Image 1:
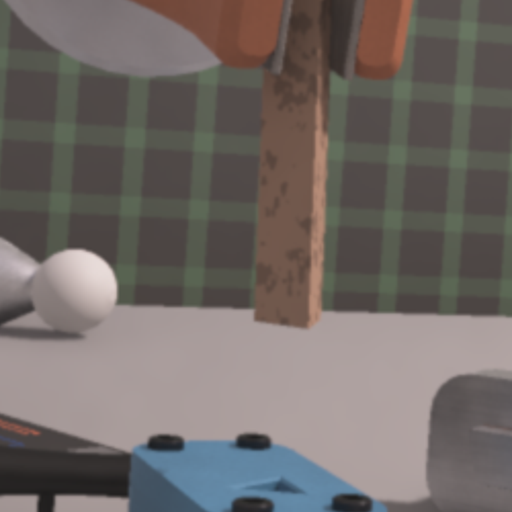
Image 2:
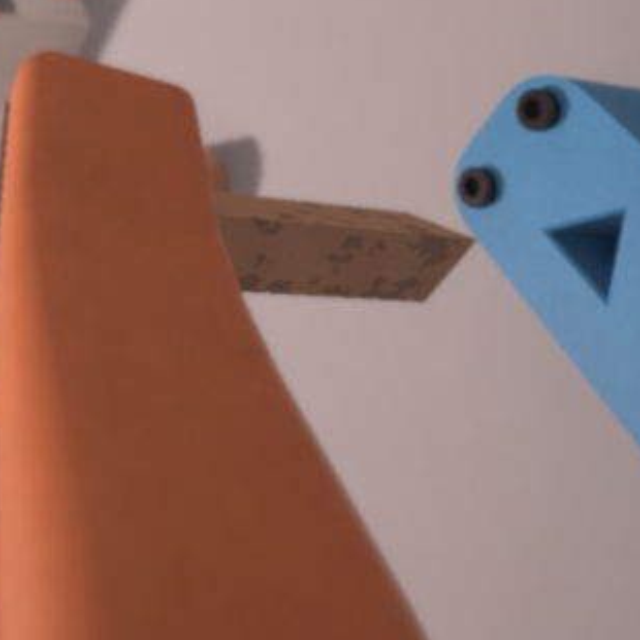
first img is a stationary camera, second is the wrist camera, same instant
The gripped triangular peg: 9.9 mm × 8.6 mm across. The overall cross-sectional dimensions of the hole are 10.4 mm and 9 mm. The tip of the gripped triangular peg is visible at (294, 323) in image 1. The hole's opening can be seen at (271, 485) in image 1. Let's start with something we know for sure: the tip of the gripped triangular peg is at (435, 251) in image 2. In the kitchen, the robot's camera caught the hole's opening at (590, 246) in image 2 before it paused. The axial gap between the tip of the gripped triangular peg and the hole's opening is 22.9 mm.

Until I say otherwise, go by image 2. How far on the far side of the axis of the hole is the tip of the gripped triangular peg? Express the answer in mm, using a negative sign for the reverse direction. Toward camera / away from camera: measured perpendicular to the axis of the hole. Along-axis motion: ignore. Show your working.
Image 2: tip at (435, 251), hole at (590, 246)
Image 1: tip at (294, 323), hole at (271, 485)
Let g be the gap along the axis, d the offset away from image 2's camera, and s the offset downward in image 2
s ≈ 1.2 mm
In image 2 it looks 14.6 mm out along the axis: 0.59 g + 0.8 d - 0.01 s = 14.6
In image 1 it looks 22.5 mm out along the axis: 0.98 g - 0.09 d + 0.19 s = 22.5
Solving: g = 22.9 mm, d = 1.4 mm
Final answer: 1.4
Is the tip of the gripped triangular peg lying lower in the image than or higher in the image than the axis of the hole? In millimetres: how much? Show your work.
Tip at (435, 251), hole at (590, 246)
Gap along the axis ≈ 22.9 mm
Pushed straight in, it lands at (581, 256)
Its miss has a component of 10.6 px down in the image
Scale that way ≈ 8.75 px/mm
Offset = 10.6 / 8.75 = 1.2 mm
Final answer: lower, 1.2 mm
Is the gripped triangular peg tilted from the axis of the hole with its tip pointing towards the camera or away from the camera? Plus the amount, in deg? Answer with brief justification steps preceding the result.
Tip at (435, 251)
20 mm back along its center line: (286, 238)
If it were straight, that would be at (283, 245)
The difference has a component of 2.7 px towards the camera
At about 6.27 px/mm, that's 2.7 / 6.27 = 0.4 mm
Its tail end leans asin(0.4 / 20) = 1° that way, so its tip points away from the camera
Final answer: away, 1 deg
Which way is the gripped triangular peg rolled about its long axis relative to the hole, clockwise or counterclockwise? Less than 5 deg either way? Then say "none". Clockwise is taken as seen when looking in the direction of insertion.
clockwise
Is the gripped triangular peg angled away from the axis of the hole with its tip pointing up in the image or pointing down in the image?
down
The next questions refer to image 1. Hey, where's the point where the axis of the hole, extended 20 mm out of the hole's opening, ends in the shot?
(281, 343)
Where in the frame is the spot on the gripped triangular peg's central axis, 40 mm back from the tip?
(305, 37)
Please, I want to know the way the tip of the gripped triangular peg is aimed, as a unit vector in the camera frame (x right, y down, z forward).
[-0.04, 1.00, 0.05]
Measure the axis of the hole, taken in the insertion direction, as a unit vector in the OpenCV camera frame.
[-0.07, 1.00, 0.02]
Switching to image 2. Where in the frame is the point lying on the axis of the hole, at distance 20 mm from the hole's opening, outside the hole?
(463, 241)
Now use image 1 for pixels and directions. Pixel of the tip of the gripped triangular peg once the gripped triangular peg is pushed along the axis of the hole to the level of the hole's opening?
(282, 485)
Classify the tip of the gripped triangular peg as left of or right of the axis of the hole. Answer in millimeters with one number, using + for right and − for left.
1.6
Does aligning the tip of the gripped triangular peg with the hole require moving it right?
no
